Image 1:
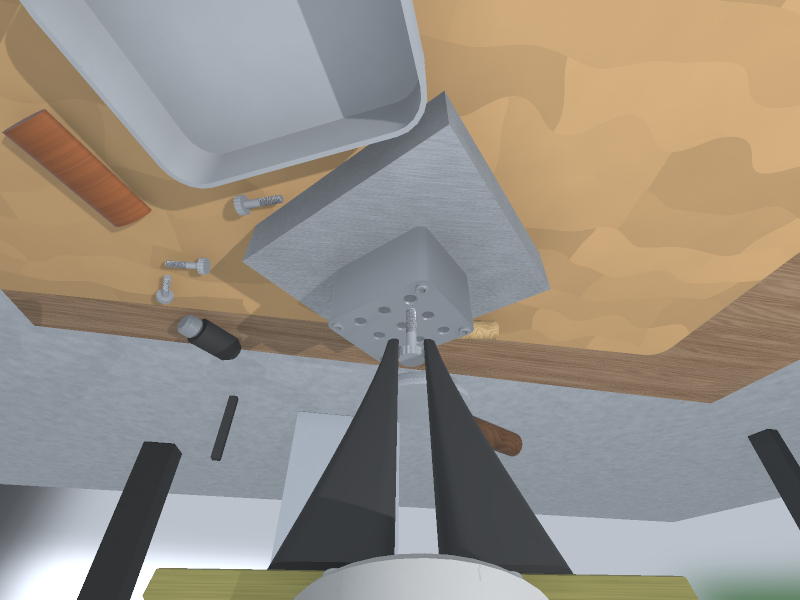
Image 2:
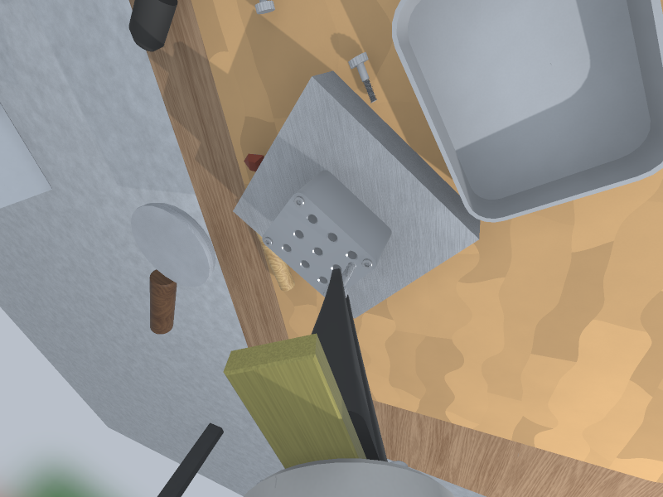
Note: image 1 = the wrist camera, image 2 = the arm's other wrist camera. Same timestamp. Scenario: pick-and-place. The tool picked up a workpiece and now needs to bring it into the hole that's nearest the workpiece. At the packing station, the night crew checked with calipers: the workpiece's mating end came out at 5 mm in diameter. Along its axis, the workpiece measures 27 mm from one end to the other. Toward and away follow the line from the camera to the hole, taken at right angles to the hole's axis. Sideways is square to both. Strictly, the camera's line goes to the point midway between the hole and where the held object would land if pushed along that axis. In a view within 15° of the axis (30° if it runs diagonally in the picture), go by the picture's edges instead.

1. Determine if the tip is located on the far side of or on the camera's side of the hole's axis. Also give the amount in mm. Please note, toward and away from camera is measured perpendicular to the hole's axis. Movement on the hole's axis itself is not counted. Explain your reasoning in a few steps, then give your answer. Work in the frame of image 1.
Image 1: tip at [410, 310], hole at [410, 299]
Image 2: tip at [352, 265], hole at [351, 255]
Let g be the gap along the axis, d the offset away from image 1's camera, and s the offset to the right in image 1
s ≈ 0.3 mm
In image 1 it looks 5.4 mm out along the axis: 0.77 g + 0.64 d = 5.4
In image 2 it looks 3.0 mm across the axis (right is positive): -0.74 d + 0.67 s = 3.0
Solving: g = 10.2 mm, d = -3.8 mm
Final answer: Camera's side, 3.8 mm
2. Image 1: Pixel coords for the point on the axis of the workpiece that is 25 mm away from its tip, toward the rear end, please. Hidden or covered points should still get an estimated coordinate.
[411, 355]
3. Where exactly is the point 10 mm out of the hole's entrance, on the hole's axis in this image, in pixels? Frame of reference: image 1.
[410, 315]
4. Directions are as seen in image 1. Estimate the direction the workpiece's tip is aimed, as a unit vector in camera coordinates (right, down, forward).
[0.01, -0.79, 0.62]
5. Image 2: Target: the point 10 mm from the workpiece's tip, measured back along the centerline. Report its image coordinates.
[346, 275]
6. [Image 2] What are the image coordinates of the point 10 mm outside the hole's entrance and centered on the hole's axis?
[346, 264]
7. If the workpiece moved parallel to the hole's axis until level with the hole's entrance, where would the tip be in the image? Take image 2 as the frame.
[357, 256]
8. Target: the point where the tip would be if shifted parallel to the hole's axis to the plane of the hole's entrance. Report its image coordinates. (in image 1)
[410, 294]
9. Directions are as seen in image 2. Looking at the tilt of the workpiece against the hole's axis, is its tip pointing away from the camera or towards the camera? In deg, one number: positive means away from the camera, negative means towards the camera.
0
